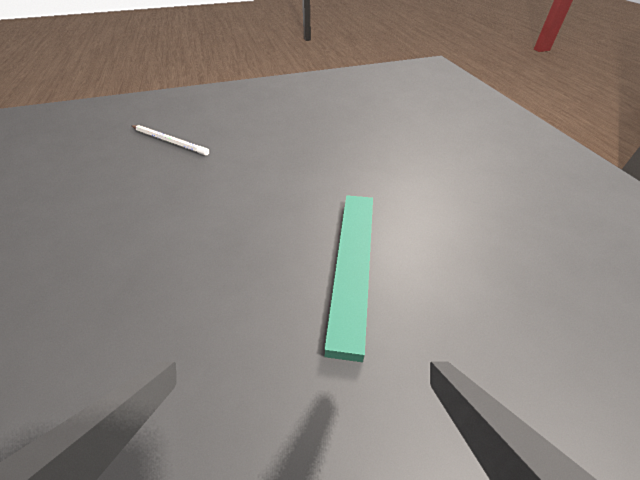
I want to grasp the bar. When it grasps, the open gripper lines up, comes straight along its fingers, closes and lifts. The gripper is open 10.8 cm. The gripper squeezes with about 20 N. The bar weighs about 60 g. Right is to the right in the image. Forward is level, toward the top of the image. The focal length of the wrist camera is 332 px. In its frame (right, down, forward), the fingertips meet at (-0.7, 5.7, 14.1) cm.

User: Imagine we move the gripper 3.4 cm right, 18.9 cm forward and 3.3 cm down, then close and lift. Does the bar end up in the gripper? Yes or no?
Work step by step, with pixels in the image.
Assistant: Open fingertips: (289, 174) and (411, 173)
Their height above the table: 6.6 cm
Way in: clear.
Between the pads: nothing. They close 7.0 cm to the side of it.
Answer: No
